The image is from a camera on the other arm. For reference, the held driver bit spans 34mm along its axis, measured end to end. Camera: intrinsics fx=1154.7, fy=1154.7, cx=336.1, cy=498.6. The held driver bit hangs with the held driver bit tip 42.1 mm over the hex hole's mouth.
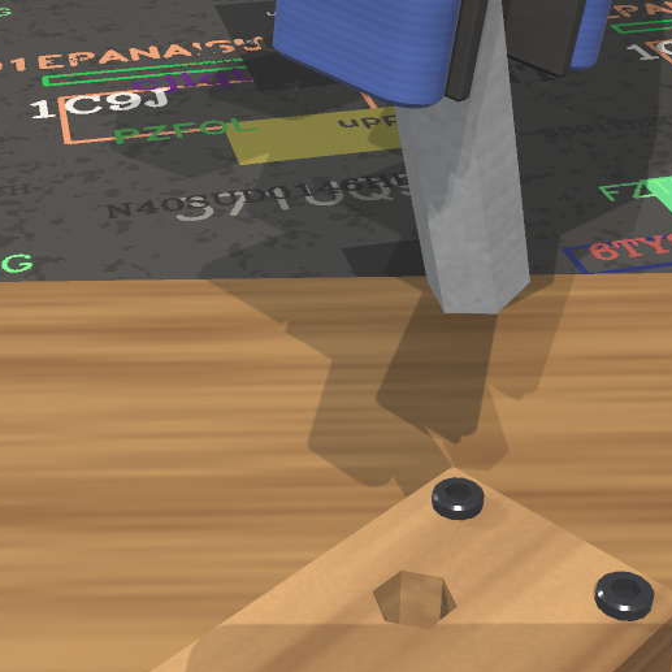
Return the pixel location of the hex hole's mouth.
(414, 599)
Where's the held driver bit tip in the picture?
(478, 286)
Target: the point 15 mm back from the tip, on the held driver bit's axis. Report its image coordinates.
(458, 151)
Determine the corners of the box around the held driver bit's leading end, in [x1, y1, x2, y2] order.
[437, 260, 521, 313]
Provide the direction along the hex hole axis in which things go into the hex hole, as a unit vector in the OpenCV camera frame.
[0.01, 0.77, 0.64]
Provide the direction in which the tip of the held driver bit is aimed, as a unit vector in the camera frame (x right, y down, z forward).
[0.20, 0.61, 0.77]
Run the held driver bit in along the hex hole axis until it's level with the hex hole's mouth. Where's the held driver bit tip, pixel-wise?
(452, 605)
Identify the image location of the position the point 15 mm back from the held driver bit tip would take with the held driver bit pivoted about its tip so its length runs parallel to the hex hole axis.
(491, 130)
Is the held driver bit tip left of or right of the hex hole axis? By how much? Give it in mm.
right, 4.5 mm
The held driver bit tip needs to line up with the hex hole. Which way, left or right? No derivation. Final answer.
left
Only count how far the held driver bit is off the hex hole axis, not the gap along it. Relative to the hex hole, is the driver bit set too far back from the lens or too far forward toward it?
Too far forward toward the lens, 0.7 mm.
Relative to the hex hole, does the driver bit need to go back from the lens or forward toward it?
Back from the lens, 0.7 mm.
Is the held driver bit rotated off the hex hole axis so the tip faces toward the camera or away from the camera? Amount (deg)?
away, 13°
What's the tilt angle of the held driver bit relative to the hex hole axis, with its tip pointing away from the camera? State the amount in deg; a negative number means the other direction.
13
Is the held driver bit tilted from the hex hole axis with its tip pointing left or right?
right
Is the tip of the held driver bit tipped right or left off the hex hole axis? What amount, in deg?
right, 10°
